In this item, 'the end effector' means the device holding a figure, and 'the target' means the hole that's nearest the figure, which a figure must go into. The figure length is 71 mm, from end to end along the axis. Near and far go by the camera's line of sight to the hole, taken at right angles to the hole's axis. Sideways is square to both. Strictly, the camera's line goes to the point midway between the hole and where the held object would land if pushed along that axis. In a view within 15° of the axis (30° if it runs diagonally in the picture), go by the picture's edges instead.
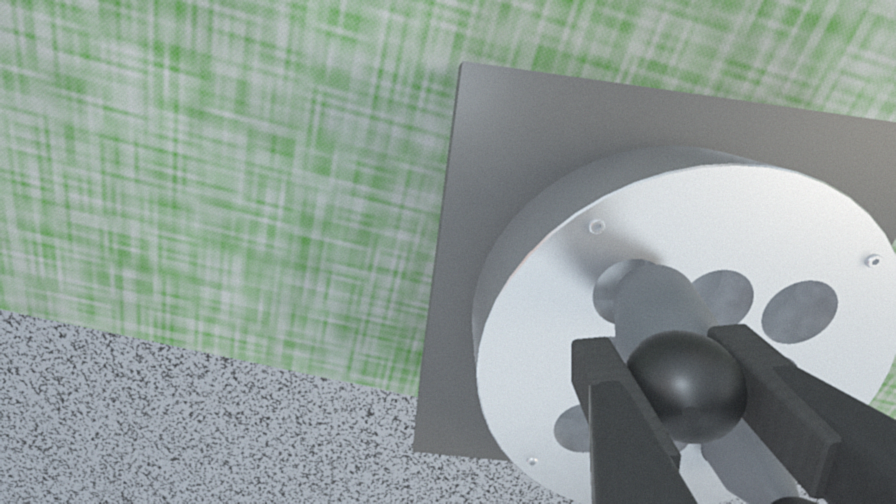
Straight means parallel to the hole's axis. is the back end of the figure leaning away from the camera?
no
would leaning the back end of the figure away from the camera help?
yes
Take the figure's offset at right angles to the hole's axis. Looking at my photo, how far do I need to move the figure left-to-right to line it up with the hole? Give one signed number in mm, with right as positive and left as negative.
-4 mm
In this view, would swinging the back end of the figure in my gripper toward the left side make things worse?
Yes
